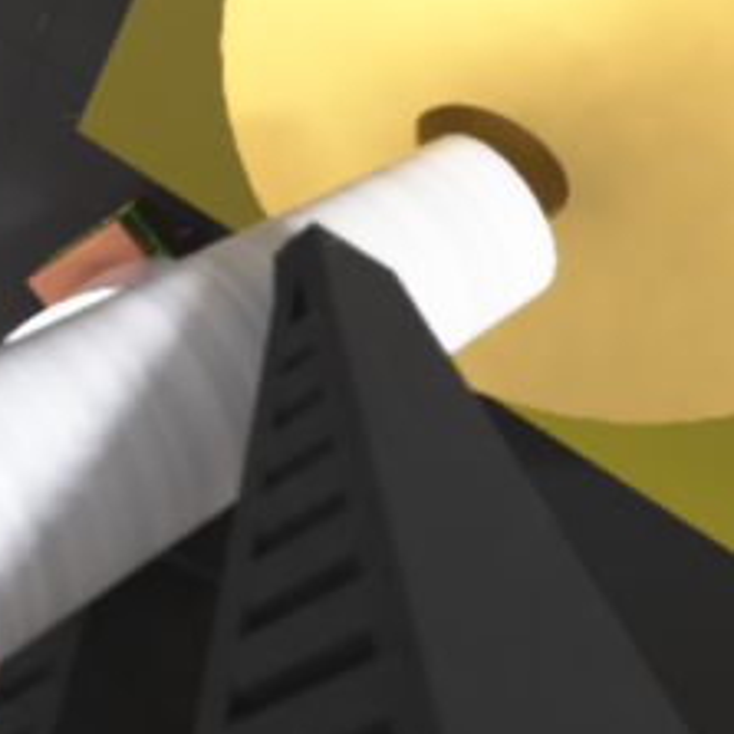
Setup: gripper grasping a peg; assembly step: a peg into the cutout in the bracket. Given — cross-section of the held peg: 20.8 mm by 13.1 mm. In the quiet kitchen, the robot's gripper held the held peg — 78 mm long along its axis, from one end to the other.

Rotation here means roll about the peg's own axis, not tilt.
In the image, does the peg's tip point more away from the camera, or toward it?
Away

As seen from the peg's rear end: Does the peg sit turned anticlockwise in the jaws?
No
